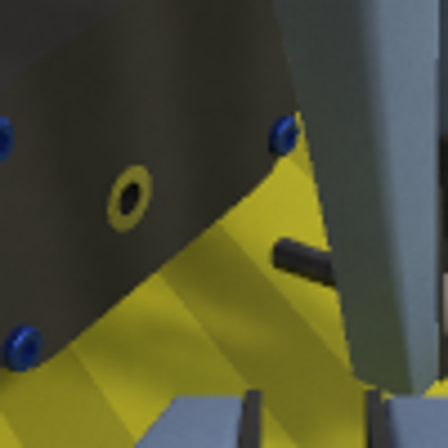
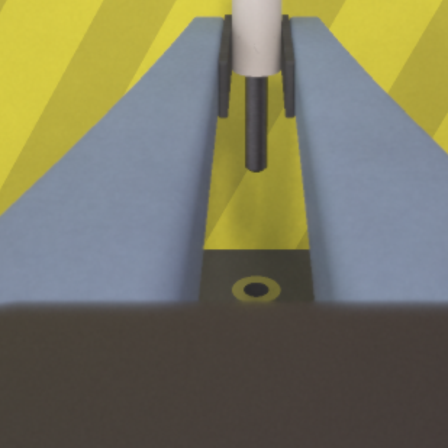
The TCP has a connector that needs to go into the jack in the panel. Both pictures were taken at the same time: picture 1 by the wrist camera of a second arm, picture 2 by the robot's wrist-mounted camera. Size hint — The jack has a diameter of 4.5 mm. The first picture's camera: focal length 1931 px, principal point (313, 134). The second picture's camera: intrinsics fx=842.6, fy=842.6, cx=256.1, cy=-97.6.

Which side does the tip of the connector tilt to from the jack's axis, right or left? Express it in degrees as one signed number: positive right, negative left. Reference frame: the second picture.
0
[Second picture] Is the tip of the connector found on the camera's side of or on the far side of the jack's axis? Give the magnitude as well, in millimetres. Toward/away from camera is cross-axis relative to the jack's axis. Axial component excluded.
Far side, 0.2 mm
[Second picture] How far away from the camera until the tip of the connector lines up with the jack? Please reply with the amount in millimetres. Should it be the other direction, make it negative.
-0.2
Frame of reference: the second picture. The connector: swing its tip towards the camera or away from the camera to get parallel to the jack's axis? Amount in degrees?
0°
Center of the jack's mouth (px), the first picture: (129, 198)
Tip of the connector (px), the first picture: (276, 251)
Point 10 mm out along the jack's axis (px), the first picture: (193, 221)
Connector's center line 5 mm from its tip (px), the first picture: (311, 263)
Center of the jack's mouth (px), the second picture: (256, 289)
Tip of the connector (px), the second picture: (256, 168)
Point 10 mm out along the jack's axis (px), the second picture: (256, 236)
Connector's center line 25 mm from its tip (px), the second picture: (256, 29)
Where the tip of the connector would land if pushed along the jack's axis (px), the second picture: (256, 289)
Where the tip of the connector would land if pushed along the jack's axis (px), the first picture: (129, 199)
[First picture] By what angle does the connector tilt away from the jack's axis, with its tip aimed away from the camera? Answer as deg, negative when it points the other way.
0
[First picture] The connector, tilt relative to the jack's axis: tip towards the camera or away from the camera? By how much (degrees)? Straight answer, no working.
0°
